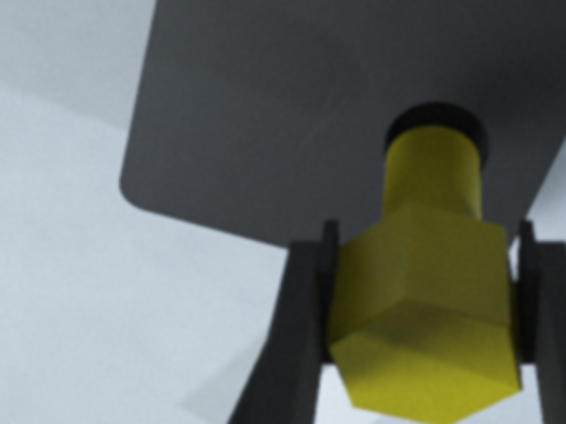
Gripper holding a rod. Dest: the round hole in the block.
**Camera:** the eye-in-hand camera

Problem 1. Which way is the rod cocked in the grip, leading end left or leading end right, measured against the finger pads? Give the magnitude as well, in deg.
Right, 1°
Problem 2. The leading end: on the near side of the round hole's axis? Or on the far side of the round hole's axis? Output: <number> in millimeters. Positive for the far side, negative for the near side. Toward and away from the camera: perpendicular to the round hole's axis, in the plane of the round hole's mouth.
-5.8
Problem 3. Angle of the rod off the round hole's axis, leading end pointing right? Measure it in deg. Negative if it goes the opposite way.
1
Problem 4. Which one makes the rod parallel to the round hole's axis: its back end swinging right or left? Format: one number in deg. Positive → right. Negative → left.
1
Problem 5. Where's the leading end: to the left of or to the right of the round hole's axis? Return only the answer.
Left
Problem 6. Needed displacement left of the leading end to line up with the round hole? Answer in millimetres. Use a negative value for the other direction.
-0.8
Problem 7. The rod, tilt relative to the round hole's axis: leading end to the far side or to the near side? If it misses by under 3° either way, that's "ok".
Near side
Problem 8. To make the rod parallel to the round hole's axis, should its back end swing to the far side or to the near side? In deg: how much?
Near side, 8°
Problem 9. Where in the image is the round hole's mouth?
[436, 148]
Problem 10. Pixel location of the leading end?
[432, 156]
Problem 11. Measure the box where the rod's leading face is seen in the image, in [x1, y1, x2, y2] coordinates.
[397, 128, 468, 183]
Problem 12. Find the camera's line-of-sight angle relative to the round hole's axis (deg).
31°
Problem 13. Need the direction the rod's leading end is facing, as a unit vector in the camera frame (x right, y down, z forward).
[0.02, -0.65, 0.76]
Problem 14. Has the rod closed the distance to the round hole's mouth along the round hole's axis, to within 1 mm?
No
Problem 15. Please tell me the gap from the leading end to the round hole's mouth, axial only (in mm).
12.9 mm
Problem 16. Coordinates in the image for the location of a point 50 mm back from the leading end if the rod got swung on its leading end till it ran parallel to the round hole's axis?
[434, 332]
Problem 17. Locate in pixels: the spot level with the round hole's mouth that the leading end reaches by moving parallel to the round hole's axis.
[432, 123]
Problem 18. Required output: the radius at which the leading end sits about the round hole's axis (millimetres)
5.9 mm
